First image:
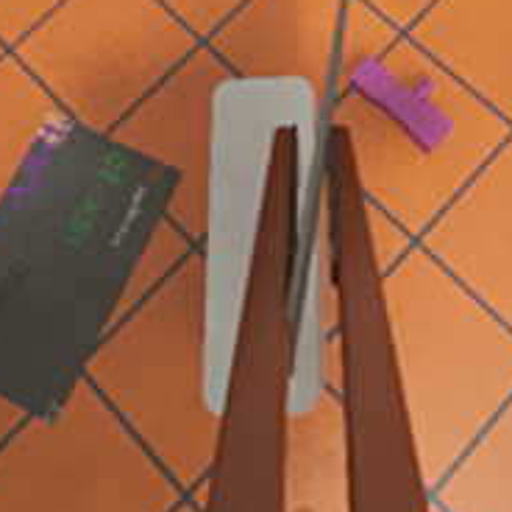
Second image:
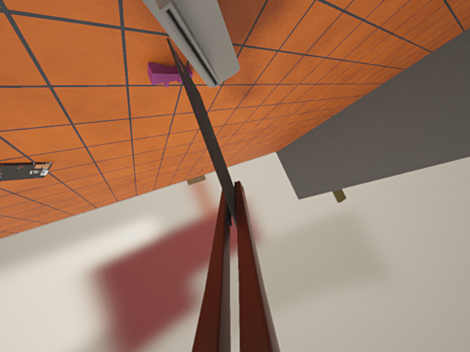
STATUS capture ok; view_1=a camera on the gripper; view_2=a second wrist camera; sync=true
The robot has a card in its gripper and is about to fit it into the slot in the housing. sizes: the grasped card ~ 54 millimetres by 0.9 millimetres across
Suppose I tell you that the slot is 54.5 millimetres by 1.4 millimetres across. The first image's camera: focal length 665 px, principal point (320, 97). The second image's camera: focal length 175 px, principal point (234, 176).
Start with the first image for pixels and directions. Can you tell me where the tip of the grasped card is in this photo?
(310, 254)

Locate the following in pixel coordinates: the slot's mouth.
(277, 248)

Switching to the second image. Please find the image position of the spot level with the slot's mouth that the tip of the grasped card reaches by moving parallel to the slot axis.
(183, 64)

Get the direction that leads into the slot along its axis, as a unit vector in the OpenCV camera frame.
[-0.40, -0.91, 0.11]

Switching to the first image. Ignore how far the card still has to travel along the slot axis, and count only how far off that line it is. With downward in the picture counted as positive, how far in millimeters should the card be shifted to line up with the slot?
-2.0 mm

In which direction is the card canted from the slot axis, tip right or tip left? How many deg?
left, 6 degrees

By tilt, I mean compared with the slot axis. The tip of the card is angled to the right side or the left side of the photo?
It is angled to the left side.

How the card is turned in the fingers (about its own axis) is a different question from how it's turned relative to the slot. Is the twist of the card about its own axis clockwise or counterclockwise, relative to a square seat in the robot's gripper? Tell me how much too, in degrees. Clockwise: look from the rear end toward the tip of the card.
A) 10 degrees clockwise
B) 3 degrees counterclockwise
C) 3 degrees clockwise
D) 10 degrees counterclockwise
A

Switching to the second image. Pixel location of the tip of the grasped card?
(188, 73)

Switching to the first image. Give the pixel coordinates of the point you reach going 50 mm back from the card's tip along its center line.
(317, 183)

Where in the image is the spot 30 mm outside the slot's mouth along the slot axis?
(258, 235)

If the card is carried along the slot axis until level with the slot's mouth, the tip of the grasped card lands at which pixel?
(312, 256)

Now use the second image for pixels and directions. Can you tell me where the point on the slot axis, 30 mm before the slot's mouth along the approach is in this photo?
(221, 106)

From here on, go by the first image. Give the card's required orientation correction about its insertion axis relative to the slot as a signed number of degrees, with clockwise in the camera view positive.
-10°

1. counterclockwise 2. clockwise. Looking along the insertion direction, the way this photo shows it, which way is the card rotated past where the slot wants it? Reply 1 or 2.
2

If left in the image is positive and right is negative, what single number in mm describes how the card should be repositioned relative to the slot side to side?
+8.7 mm

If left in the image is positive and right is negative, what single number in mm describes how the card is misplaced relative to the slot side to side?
-8.7 mm

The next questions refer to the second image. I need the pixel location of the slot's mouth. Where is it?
(199, 58)

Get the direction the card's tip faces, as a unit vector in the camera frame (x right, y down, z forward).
[-0.34, -0.94, -0.06]

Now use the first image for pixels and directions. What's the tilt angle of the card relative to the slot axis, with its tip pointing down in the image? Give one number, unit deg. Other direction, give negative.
+9

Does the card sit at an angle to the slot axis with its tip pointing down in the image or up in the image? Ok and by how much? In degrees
down, 9 degrees

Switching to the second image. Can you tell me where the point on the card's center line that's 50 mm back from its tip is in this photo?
(220, 162)
